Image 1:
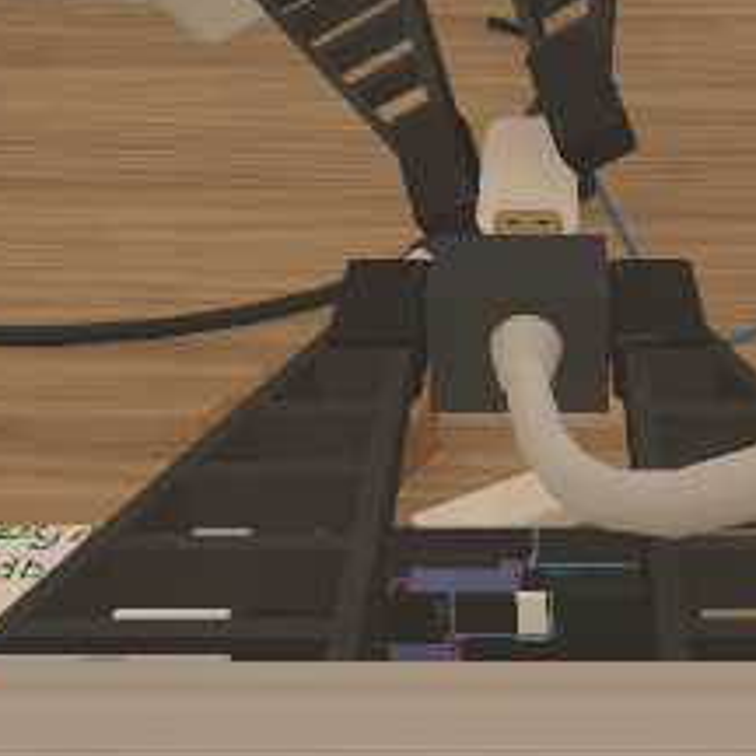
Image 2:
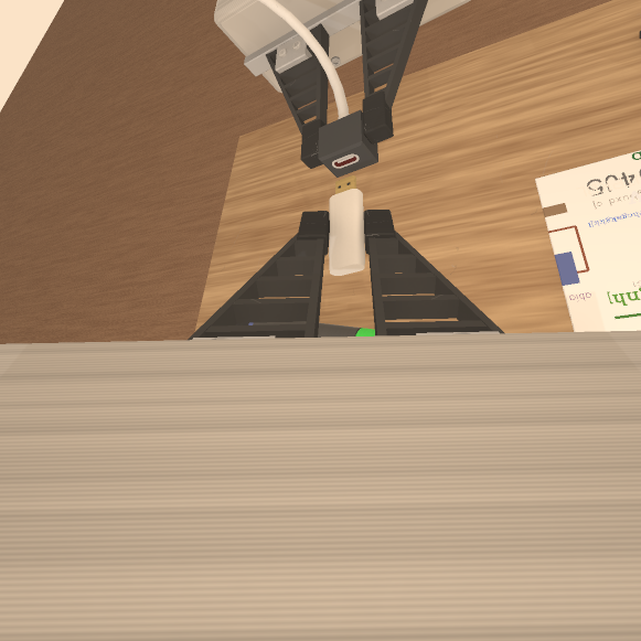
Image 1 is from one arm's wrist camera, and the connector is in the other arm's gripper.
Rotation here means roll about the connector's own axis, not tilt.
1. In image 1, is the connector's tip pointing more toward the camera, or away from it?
toward

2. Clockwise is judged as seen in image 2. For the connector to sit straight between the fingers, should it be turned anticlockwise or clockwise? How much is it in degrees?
29° clockwise

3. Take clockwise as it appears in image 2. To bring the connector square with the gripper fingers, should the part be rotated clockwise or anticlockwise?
clockwise
